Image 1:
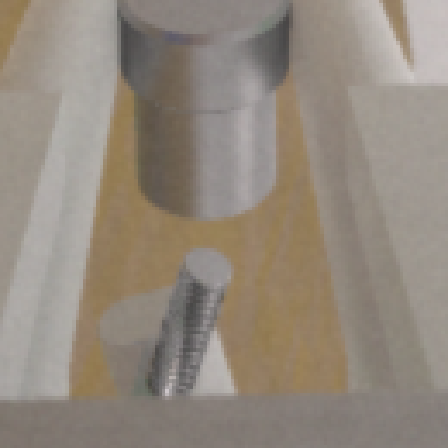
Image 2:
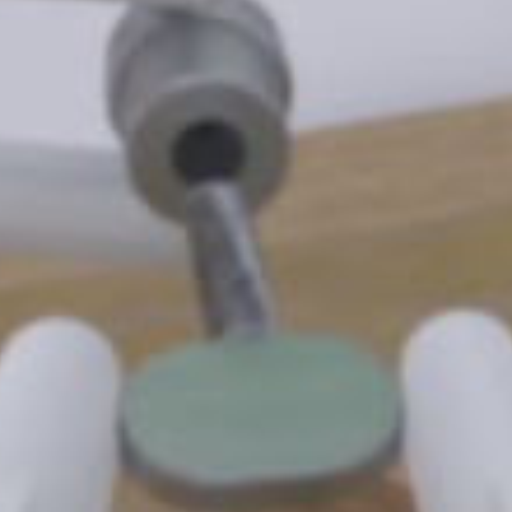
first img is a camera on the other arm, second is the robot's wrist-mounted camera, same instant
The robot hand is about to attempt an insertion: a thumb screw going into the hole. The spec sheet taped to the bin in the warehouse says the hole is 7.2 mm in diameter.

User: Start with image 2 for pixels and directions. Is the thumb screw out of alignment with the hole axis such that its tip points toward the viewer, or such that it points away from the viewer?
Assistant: Toward
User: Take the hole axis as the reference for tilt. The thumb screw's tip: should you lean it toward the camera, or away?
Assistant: away
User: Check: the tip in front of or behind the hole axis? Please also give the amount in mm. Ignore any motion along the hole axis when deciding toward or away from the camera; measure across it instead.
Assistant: In front, 0.1 mm
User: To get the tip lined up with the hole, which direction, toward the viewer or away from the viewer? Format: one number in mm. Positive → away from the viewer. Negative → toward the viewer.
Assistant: 0.1
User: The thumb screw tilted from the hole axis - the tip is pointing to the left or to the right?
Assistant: Left
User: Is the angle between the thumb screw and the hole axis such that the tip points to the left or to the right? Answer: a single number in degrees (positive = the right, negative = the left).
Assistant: -2
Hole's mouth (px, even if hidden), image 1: (206, 177)
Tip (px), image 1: (208, 265)
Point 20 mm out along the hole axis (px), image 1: (207, 319)
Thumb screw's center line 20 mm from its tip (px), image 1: (166, 388)
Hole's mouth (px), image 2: (208, 154)
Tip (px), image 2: (215, 207)
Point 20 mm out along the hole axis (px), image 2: (222, 247)
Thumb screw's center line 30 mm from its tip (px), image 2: (268, 450)
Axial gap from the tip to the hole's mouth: 12.1 mm
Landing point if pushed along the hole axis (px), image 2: (207, 153)
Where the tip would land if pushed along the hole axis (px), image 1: (207, 177)
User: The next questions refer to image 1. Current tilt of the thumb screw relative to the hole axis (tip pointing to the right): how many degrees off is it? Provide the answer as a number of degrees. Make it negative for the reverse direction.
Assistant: 15
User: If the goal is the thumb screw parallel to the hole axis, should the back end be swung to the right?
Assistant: Yes
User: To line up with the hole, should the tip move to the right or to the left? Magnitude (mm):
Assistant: Left, 0.1 mm
